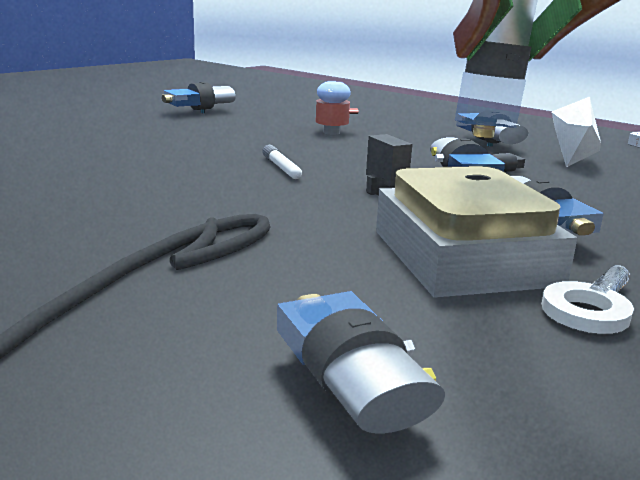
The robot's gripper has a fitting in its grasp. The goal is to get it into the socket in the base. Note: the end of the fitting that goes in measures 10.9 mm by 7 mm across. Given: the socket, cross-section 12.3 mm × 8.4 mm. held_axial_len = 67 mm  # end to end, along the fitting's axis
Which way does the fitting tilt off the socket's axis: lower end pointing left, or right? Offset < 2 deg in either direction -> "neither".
Left

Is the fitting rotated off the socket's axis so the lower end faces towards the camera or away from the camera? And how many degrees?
Towards, 5 deg

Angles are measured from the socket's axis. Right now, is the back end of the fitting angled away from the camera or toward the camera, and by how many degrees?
Away from the camera, 5 degrees

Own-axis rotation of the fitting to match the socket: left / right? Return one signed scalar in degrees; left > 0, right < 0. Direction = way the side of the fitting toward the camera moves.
2

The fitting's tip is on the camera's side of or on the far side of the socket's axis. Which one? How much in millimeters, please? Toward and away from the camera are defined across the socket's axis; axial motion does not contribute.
Far side, 2.8 mm

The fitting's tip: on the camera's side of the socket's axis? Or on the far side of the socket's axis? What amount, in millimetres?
Far side, 2.8 mm

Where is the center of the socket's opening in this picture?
[477, 177]

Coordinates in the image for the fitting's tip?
[483, 136]

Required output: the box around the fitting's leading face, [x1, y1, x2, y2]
[473, 134, 493, 137]

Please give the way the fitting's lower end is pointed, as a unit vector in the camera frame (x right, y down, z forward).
[-0.12, 0.94, 0.31]

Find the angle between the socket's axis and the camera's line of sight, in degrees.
74 deg

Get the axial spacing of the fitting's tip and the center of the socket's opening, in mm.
20.5 mm

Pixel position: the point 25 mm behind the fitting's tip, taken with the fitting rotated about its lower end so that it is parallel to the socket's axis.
[490, 85]

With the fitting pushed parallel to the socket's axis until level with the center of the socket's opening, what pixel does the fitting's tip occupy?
[477, 175]

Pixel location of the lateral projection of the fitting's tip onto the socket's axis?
[483, 137]
